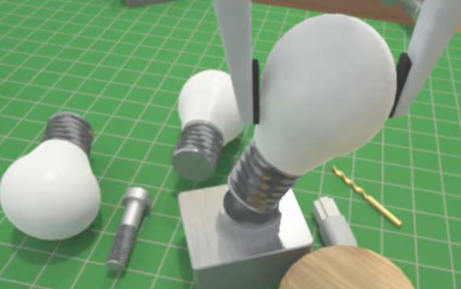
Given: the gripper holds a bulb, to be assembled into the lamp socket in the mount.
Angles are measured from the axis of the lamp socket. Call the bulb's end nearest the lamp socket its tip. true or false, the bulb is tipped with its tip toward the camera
true
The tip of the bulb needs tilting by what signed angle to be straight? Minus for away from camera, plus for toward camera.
-4.1°
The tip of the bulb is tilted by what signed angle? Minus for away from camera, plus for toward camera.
+4.1°
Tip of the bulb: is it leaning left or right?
Left.
